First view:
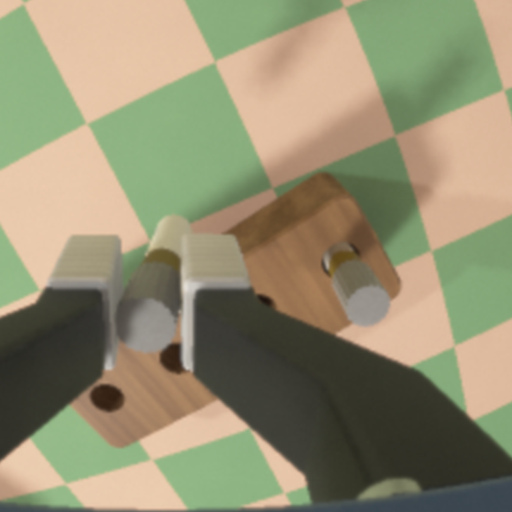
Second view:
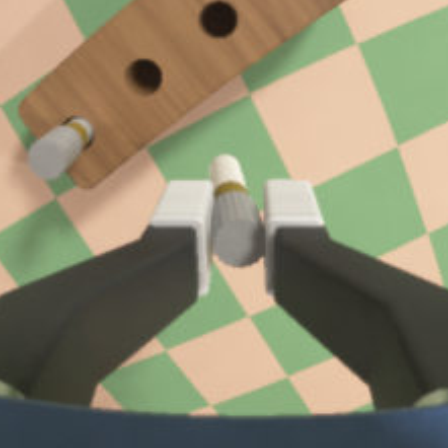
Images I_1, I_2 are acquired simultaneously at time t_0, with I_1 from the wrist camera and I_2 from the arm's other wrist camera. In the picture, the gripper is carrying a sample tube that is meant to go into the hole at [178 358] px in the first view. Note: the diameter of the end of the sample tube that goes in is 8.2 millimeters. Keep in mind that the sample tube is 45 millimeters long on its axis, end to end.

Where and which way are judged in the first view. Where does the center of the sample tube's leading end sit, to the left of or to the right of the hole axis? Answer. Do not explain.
left
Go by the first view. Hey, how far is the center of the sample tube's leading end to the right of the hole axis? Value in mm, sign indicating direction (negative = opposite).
-4.0
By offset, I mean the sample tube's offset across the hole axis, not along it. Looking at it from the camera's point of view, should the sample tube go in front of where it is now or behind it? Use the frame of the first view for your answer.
behind
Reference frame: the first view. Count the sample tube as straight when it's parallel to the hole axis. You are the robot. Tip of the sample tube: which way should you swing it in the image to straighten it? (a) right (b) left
b
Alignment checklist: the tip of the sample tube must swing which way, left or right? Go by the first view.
left
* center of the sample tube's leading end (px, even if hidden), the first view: x=174, y=230
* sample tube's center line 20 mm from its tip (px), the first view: x=164, y=263
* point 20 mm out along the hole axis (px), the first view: x=175, y=402
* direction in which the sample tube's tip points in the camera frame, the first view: [0.12, -0.39, 0.91]
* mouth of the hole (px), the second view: x=218, y=19
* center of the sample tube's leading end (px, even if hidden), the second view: x=224, y=168
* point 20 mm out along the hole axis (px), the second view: x=217, y=18
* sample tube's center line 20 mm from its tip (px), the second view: x=229, y=194
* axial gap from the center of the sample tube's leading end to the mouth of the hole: 6.6 mm
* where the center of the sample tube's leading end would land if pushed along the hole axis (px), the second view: x=224, y=161
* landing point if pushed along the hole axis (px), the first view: x=176, y=221
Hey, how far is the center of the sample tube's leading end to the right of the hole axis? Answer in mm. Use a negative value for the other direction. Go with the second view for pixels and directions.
1.0
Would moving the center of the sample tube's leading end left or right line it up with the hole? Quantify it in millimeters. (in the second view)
1.0 mm left
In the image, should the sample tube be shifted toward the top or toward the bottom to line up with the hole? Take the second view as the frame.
Toward the top
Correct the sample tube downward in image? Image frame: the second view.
No
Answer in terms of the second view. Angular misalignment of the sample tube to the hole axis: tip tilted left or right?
left
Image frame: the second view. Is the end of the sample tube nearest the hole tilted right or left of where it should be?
left
